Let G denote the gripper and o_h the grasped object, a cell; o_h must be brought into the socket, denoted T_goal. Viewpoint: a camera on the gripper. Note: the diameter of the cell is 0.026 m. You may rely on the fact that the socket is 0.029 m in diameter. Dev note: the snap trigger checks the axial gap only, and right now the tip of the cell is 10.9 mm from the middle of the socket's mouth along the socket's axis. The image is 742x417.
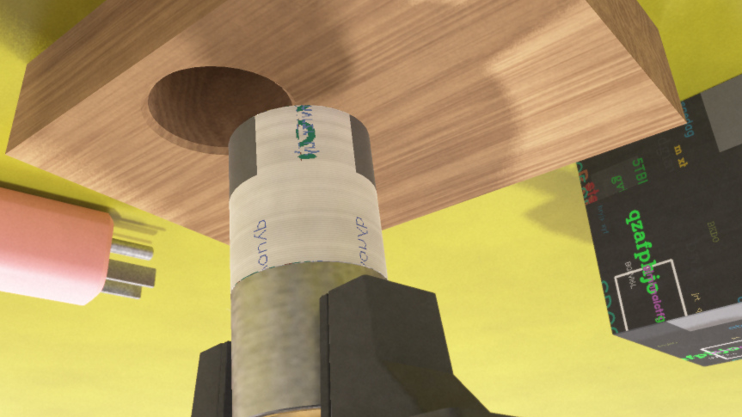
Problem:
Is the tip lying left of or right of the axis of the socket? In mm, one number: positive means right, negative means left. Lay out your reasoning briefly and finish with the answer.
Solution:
Tip at (299, 144), socket at (220, 114)
Gap along the axis ≈ 10.9 mm
Pushed straight in, it lands at (299, 95)
Its miss has a component of 77.9 px right
Scale that way ≈ 5.12 px/mm
Offset = 77.9 / 5.12 = 15.2 mm
Final answer: 15.2
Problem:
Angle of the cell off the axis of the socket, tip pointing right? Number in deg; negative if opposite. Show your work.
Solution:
Tip at (299, 144)
30 mm back along its center line: (310, 299)
If it were straight, that would be at (297, 300)
The difference has a component of 12.3 px right
At about 6.09 px/mm, that's 12.3 / 6.09 = 2.0 mm
Its back end leans asin(2.0 / 30) = 4° that way, so its tip points left
Final answer: -4
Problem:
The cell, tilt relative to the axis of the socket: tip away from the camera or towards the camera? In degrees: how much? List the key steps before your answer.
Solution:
Tip at (299, 144)
30 mm back along its center line: (310, 299)
If it were straight, that would be at (297, 300)
The difference has a component of 0.8 px towards the camera
At about 2.12 px/mm, that's 0.8 / 2.12 = 0.4 mm
Its back end leans asin(0.4 / 30) = 1° that way, so its tip points away from the camera
Final answer: 1° away
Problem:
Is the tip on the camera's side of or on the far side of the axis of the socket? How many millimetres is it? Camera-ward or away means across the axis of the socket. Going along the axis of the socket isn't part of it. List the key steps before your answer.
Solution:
Tip at (299, 144), socket at (220, 114)
Gap along the axis ≈ 10.9 mm
Pushed straight in, it lands at (299, 95)
Its miss has a component of 22.7 px towards the camera
Scale that way ≈ 2.91 px/mm
Offset = 22.7 / 2.91 = 7.8 mm
Final answer: 7.8 mm to the camera's side
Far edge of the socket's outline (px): (222, 151)
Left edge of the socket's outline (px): (147, 111)
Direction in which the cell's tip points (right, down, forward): [-0.06, -0.86, 0.50]
